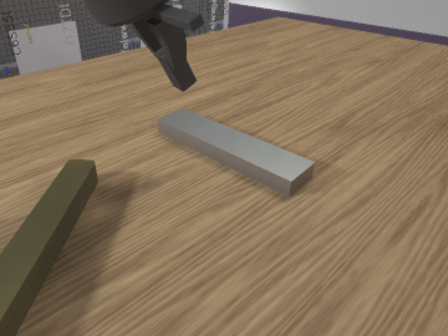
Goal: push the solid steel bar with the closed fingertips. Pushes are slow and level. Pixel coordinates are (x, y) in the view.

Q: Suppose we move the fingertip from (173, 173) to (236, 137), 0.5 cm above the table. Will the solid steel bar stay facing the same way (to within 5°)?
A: No.
